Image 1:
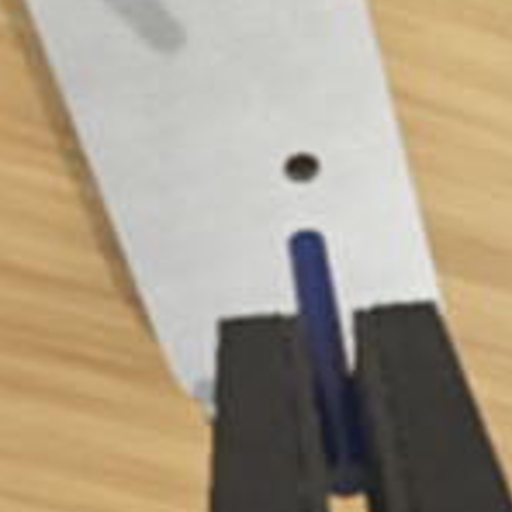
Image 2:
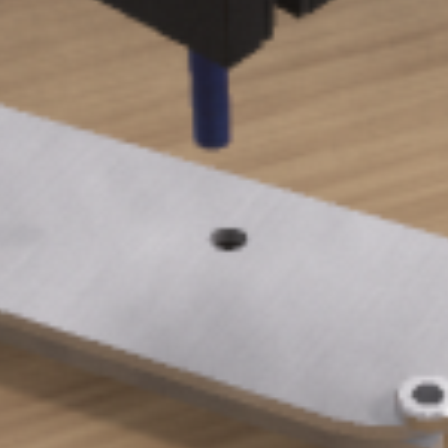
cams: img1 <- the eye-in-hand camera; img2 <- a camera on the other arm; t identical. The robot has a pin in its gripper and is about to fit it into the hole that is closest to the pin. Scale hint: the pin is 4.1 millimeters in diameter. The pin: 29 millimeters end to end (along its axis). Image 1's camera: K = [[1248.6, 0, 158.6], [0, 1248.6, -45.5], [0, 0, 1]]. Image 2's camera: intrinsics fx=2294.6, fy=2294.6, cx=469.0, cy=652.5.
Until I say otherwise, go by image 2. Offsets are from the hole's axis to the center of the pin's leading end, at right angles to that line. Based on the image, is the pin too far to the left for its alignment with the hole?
Yes
